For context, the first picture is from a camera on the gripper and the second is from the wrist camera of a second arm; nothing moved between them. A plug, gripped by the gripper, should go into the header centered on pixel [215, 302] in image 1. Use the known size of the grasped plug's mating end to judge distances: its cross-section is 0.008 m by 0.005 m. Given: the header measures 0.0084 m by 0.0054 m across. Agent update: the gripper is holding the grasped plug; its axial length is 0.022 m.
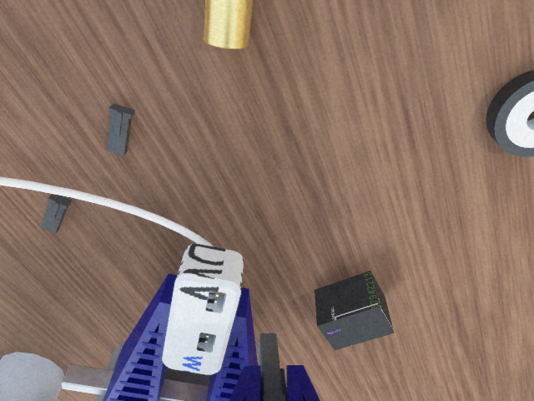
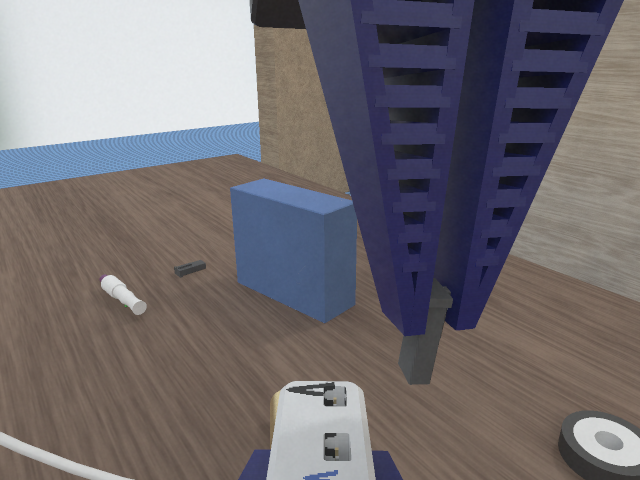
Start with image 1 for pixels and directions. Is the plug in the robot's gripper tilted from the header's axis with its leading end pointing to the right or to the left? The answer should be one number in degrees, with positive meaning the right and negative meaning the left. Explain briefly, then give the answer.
Leading end at (267, 341)
10 mm back along its center line: (269, 371)
If it were straight, that would be at (267, 368)
The difference has a component of 3.1 px to the right
At about 3.59 px/mm, that's 3.1 / 3.59 = 0.9 mm
Its back end leans asin(0.9 / 10) = 5° that way, so its leading end points to the left
Answer: -5

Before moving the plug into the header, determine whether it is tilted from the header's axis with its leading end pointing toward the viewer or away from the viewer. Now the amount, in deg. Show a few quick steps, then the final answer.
Leading end at (267, 341)
10 mm back along its center line: (269, 371)
If it were straight, that would be at (267, 368)
The difference has a component of 2.9 px away from the viewer
At about 2.51 px/mm, that's 2.9 / 2.51 = 1.2 mm
Its back end leans asin(1.2 / 10) = 7° that way, so its leading end points toward the viewer
Answer: 7° toward

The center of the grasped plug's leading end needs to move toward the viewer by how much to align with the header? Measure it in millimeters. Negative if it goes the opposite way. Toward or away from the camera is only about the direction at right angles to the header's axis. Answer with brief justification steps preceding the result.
Image 1: leading end at (267, 341), header at (215, 302)
Image 2: leading end at (413, 374), header at (335, 396)
Let g be the gap along the axis, d the offset away from image 1's camera, and s the offset to the right in image 1
s ≈ 16.5 mm
In image 1 it looks 9.1 mm out along the axis: 0.67 g + 0.74 d - 0.07 s = 9.1
In image 2 it looks 5.1 mm out along the axis: 0.84 g - 0.53 d + 0.1 s = 5.1
Solving: g = 8.2 mm, d = 6.5 mm
Answer: 6.5

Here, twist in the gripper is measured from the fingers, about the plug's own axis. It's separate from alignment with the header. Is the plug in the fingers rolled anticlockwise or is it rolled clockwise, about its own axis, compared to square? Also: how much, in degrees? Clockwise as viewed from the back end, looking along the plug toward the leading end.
5° clockwise

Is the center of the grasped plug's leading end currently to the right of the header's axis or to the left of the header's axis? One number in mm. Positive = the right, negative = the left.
16.5

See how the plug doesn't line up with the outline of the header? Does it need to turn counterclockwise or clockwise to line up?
clockwise

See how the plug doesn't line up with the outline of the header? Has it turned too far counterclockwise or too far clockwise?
counterclockwise
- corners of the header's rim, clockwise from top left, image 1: (209, 290), (226, 293), (221, 313), (204, 310)
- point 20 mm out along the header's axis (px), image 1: (207, 353)
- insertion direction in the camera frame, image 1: [0.00, -0.46, 0.89]
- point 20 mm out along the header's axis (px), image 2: (336, 317)
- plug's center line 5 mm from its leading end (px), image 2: (417, 355)
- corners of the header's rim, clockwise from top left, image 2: (323, 386), (345, 386), (347, 406), (323, 406)
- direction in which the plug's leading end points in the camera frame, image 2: [-0.11, 0.93, 0.36]
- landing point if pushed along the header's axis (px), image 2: (411, 406)
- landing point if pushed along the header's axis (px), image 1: (267, 321)
